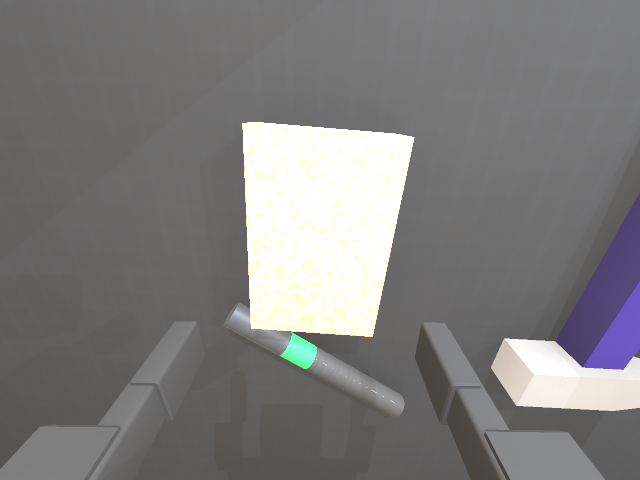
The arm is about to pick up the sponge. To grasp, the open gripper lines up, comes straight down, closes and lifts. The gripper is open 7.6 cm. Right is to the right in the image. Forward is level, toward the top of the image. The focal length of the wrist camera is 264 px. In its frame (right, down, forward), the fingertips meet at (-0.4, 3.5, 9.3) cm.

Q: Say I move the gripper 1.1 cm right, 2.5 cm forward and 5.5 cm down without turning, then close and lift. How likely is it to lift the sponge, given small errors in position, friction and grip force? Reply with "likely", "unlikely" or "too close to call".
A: too close to call

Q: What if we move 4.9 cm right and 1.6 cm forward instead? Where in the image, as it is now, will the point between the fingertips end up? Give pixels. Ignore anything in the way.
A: (459, 303)

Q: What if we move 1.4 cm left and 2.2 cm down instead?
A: (278, 301)
